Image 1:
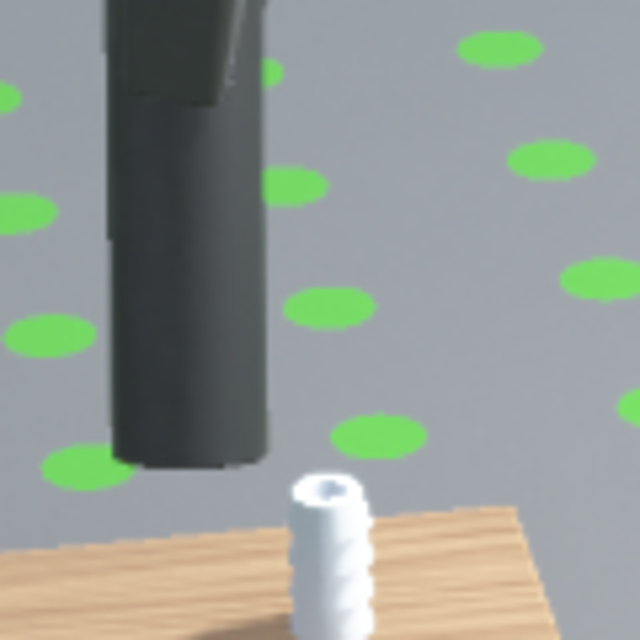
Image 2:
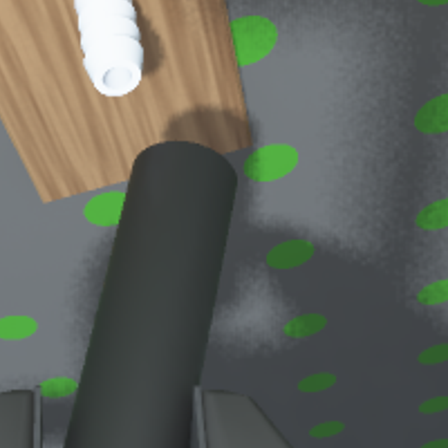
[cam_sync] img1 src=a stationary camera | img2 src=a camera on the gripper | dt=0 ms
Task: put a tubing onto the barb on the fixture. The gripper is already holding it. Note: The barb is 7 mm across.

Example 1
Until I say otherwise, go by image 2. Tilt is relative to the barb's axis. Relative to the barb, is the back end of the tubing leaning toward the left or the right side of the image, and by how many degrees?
Toward the left side, 19 degrees

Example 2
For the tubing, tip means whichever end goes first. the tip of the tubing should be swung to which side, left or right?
left

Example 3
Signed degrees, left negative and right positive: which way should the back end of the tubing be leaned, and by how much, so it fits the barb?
+19°

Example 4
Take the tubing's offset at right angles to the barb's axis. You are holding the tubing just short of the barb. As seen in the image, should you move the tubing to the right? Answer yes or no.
No

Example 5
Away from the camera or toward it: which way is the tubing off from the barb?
away
